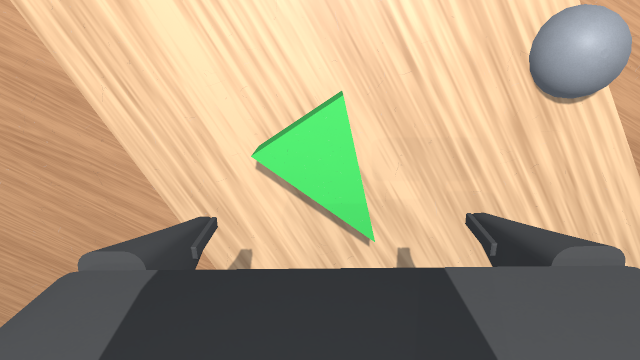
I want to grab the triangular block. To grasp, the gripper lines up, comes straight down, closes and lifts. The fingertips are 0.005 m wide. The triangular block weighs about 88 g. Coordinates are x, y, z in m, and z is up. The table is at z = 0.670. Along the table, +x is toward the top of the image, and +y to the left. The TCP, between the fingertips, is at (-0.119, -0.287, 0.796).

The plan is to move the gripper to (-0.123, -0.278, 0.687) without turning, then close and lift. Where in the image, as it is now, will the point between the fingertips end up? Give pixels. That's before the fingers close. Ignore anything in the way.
(322, 156)

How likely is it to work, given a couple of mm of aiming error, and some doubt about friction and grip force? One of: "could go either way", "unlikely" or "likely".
likely
